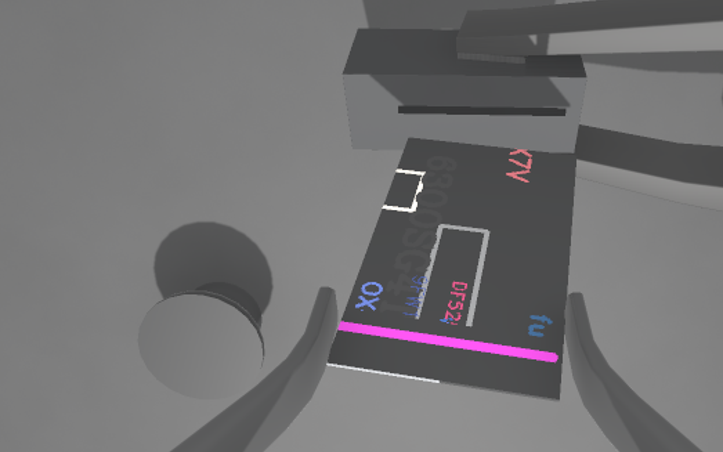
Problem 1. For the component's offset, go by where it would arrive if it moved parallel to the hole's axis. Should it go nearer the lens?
Yes

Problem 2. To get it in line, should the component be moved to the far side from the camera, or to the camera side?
To the camera side, 4 mm.

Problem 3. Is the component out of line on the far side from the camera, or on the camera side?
On the far side from the camera, 4 mm.

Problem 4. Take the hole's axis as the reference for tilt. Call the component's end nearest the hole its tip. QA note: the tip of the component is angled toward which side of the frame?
Right

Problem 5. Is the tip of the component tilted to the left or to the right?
The tip is tilted to the right.

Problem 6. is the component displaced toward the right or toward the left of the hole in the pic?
toward the right

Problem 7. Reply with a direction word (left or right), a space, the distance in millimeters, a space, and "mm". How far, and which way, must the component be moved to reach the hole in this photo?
left 3 mm

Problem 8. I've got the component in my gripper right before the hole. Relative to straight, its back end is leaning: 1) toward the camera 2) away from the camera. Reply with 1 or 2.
2

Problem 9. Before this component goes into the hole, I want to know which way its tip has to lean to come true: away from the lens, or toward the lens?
Away from the lens

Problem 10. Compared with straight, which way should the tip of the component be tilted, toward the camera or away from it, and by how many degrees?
Away from the camera, 4.6°
